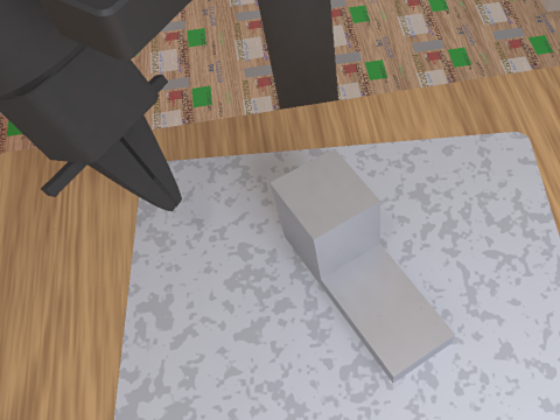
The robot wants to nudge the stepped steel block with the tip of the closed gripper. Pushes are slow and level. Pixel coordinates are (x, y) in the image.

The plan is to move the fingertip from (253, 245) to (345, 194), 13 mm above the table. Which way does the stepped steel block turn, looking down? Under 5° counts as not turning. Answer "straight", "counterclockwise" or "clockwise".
clockwise
